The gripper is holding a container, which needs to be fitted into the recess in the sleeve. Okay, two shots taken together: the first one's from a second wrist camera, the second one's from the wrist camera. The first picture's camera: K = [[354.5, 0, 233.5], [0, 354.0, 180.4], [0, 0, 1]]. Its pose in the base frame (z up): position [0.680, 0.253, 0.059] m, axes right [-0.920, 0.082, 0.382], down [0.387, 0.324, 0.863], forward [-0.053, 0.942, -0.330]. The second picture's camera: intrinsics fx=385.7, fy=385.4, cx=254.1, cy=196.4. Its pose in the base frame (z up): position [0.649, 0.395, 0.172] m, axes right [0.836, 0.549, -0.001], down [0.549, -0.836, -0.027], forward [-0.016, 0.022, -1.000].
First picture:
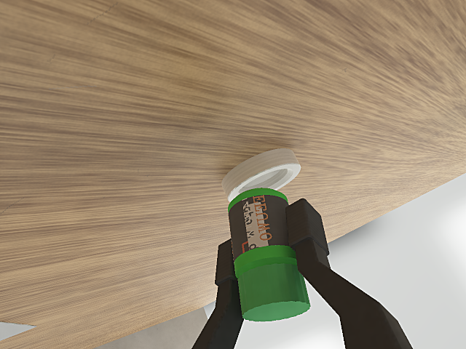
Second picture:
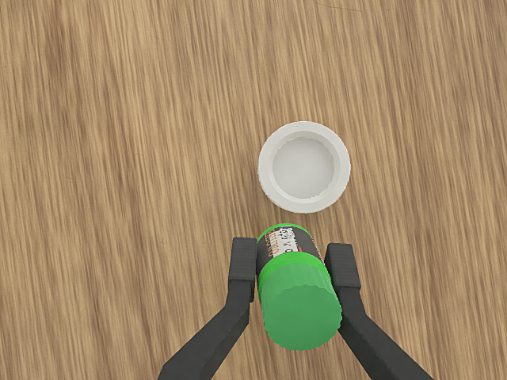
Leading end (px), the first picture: [257, 201]
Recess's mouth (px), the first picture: [264, 184]
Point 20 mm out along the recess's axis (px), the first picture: [282, 221]
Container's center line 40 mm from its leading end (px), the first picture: [275, 304]
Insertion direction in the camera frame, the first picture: [-0.38, -0.86, 0.33]
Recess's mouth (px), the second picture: [304, 167]
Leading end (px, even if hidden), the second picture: [284, 249]
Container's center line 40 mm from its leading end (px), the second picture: [301, 313]
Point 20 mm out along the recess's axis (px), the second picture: [311, 161]
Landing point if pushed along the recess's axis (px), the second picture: [281, 245]
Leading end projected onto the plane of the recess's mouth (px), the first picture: [242, 169]

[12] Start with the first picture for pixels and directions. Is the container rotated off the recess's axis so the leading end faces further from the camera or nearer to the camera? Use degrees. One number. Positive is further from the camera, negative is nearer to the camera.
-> 18

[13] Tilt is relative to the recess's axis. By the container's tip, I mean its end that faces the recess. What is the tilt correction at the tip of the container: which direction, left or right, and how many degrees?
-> Left, 12°

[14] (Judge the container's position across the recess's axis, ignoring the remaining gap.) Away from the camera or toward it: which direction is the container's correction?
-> Away from the camera.

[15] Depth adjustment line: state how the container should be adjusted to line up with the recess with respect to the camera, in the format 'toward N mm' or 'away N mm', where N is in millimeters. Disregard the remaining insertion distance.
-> away 34.1 mm
